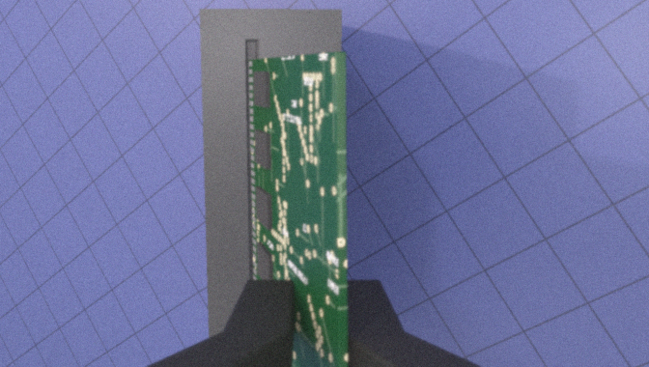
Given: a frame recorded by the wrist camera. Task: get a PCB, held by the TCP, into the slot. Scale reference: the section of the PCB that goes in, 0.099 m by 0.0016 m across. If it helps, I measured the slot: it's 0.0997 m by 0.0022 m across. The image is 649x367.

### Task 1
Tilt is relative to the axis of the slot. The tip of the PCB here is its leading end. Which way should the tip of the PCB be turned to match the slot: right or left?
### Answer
Right

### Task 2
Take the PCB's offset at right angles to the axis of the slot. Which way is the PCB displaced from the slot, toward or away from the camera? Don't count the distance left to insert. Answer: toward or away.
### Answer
away

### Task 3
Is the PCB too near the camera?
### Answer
No
